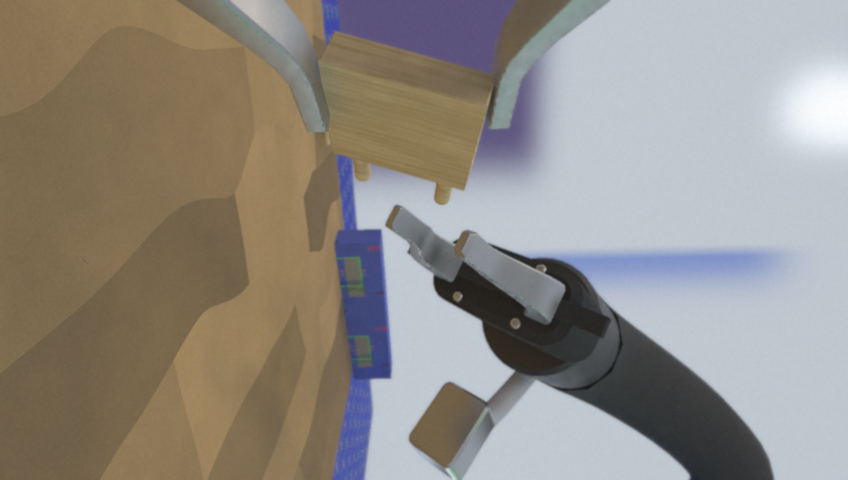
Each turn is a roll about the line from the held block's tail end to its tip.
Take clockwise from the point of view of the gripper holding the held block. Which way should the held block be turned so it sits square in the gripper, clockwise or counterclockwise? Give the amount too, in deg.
18° counterclockwise
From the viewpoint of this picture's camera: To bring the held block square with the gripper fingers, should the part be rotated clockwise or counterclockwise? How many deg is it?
18° counterclockwise
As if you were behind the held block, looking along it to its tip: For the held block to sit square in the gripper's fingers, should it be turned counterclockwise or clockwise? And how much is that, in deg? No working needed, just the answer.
18° counterclockwise
